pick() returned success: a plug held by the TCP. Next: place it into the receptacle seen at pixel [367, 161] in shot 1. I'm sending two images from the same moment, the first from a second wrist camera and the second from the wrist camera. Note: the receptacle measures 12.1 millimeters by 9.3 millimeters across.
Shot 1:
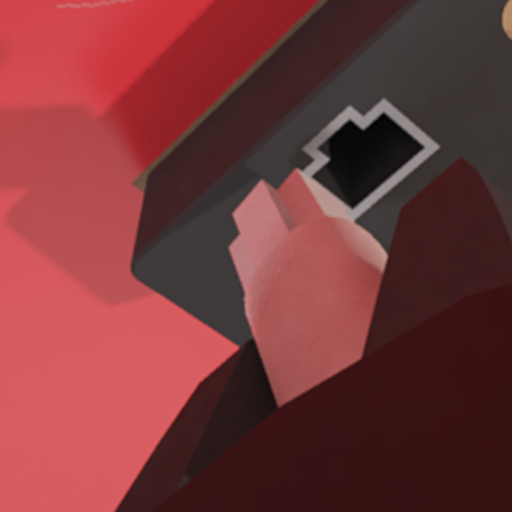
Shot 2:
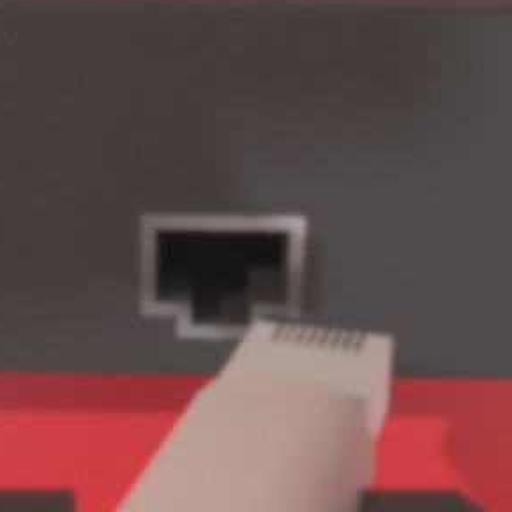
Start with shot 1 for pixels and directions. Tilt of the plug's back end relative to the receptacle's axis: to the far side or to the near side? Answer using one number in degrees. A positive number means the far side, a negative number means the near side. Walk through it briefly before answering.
Leading end at (284, 223)
20 mm back along its center line: (327, 306)
If it were straight, that would be at (286, 347)
The difference has a component of 31.5 px to the near side
At about 8.07 px/mm, that's 31.5 / 8.07 = 3.9 mm
Its back end leans asin(3.9 / 20) = 11° that way, so its leading end points to the far side
Answer: -11
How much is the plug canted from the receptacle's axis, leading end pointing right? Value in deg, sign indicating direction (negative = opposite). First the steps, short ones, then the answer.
Leading end at (284, 223)
20 mm back along its center line: (327, 306)
If it were straight, that would be at (286, 347)
The difference has a component of 44.1 px right
At about 10.67 px/mm, that's 44.1 / 10.67 = 4.1 mm
Its back end leans asin(4.1 / 20) = 12° that way, so its leading end points left
Answer: -12
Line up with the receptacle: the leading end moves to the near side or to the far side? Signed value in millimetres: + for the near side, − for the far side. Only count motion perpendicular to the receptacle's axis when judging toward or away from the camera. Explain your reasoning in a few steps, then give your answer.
Shot 1: leading end at (284, 223), receptacle at (367, 161)
Shot 2: leading end at (322, 363), receptacle at (221, 266)
Let g be the gap along the axis, d the offset away from shot 1's camera, and s the offset to the right in shot 1
s ≈ -10.1 mm
In shot 1 it looks 5.3 mm out along the axis: 0.54 g + 0.84 d + 0.07 s = 5.3
In shot 2 it looks 8.4 mm out along the axis: 0.35 g - 0.68 d - 0.65 s = 8.4
Solving: g = 8.5 mm, d = 1.7 mm
Answer: 1.7
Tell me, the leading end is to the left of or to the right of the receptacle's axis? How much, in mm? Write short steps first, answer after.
Leading end at (284, 223), receptacle at (367, 161)
Gap along the axis ≈ 8.6 mm
Pushed straight in, it lands at (283, 180)
Its miss has a component of 85.5 px left
Scale that way ≈ 8.46 px/mm
Offset = 85.5 / 8.46 = 10.1 mm
Answer: left, 10.1 mm
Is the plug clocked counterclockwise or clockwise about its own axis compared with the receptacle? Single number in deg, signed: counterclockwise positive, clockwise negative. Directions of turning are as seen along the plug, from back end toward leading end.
1
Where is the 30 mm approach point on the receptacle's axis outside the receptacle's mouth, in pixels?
(394, 335)
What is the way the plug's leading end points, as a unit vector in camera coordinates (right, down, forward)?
[-0.25, -0.33, 0.91]
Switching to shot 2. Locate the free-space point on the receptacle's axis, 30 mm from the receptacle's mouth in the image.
(224, 420)
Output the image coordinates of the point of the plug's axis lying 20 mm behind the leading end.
(264, 476)
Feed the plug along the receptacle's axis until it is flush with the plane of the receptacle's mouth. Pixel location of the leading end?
(315, 324)
